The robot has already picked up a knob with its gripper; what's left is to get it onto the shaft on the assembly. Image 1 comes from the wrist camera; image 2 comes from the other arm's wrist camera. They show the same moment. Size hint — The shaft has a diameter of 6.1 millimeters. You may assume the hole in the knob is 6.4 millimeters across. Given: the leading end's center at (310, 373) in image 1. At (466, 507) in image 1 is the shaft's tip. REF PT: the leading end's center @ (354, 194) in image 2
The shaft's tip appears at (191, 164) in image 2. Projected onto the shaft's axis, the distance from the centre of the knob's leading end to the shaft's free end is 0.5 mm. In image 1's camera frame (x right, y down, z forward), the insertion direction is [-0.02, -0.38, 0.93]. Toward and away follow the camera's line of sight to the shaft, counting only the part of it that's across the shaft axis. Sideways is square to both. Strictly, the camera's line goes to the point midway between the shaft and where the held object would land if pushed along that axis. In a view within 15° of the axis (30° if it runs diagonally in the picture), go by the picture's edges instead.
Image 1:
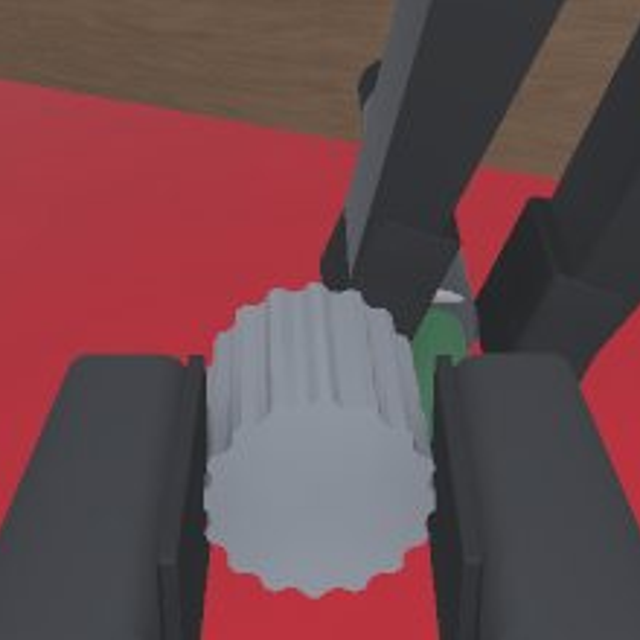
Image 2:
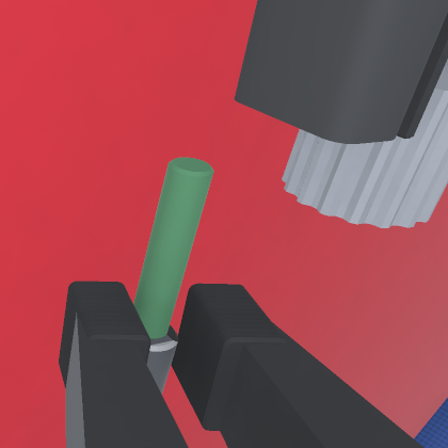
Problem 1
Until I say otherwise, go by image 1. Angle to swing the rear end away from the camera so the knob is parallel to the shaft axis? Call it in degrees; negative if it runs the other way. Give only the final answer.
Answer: +1
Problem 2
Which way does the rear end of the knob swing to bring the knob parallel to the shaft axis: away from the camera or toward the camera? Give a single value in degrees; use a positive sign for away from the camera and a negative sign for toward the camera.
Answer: +1
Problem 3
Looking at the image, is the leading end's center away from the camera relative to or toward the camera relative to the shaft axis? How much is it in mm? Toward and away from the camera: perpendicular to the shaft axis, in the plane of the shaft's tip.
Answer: Toward, 16.2 mm
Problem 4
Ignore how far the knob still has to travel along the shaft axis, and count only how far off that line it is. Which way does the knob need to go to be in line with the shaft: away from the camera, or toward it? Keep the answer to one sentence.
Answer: It needs to go away from the camera.
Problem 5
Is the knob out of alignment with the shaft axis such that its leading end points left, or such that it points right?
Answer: Left
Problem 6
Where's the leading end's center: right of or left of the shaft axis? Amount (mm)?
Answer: Left, 12.2 mm
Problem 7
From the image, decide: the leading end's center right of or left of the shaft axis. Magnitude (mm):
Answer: Left, 12.2 mm
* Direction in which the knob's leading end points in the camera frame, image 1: [-0.04, -0.35, 0.93]
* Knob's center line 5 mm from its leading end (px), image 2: (369, 158)
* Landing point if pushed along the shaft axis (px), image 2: (352, 198)
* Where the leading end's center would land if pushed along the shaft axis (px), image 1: (310, 370)
